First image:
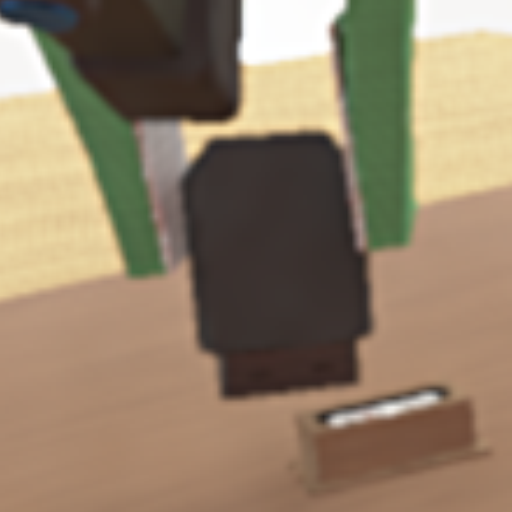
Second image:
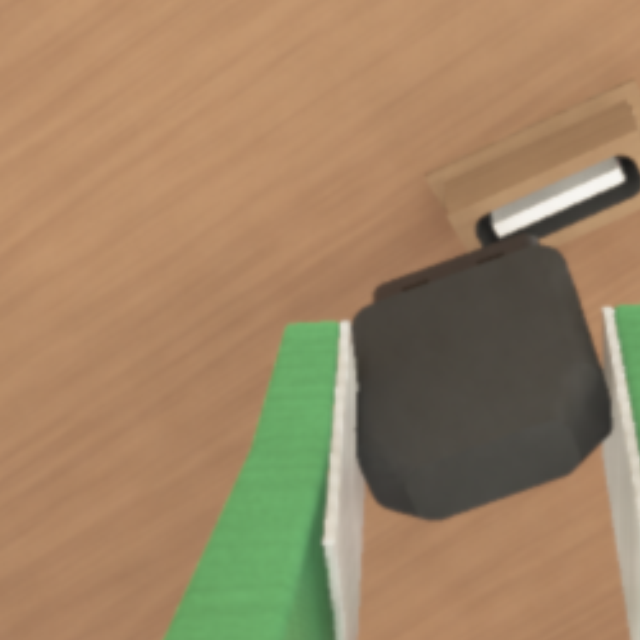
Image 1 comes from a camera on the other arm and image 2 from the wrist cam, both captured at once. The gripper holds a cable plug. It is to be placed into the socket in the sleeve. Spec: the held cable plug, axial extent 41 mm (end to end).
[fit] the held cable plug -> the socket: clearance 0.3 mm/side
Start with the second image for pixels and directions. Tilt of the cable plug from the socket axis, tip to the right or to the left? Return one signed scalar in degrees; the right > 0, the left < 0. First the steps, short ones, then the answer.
Tip at (458, 278)
30 mm back along its center line: (482, 409)
If it were straight, that would be at (471, 424)
The difference has a component of 12.9 px to the right
At about 8.84 px/mm, that's 12.9 / 8.84 = 1.5 mm
Its rear end leans asin(1.5 / 30) = 3° that way, so its tip points to the left
=> -3

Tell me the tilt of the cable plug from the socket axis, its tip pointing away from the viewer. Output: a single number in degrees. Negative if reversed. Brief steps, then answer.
Tip at (458, 278)
30 mm back along its center line: (482, 409)
If it were straight, that would be at (471, 424)
The difference has a component of 13.1 px toward the viewer
At about 7.1 px/mm, that's 13.1 / 7.1 = 1.8 mm
Its rear end leans asin(1.8 / 30) = 3° that way, so its tip points away from the viewer
=> 3

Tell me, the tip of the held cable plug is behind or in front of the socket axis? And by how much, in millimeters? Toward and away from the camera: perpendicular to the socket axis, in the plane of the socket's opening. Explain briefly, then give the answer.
The second image: tip at (458, 278), socket at (559, 206)
The first image: tip at (290, 388), socket at (383, 405)
Let g be the gap along the axis, d the offset away from the second image's camera, and s the offset to the right in the second image
s ≈ -14.6 mm
In the second image it looks 6.5 mm out along the axis: 0.52 g + 0.85 d + 0.06 s = 6.5
In the first image it looks 4.5 mm out along the axis: 0.94 g - 0.35 d - 0.01 s = 4.5
Solving: g = 6.4 mm, d = 4.8 mm
=> 4.8 mm behind

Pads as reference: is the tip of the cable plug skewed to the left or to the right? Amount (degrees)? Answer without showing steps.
4 degrees left

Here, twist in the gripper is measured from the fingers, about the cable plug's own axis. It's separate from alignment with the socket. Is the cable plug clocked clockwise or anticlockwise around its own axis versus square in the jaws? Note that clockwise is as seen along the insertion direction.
anticlockwise

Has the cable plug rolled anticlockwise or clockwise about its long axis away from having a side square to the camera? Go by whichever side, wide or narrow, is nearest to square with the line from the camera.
anticlockwise

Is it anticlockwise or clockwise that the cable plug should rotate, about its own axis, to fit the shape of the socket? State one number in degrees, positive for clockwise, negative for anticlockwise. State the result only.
-7

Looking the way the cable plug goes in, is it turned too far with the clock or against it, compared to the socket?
With it
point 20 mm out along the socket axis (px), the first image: (369, 291)
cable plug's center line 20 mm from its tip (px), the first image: (279, 269)
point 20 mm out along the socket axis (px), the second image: (577, 289)
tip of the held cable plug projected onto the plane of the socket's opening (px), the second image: (456, 251)
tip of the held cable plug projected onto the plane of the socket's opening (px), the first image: (296, 424)

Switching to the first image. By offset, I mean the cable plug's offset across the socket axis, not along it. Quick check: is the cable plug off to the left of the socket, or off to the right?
It's off to the left.
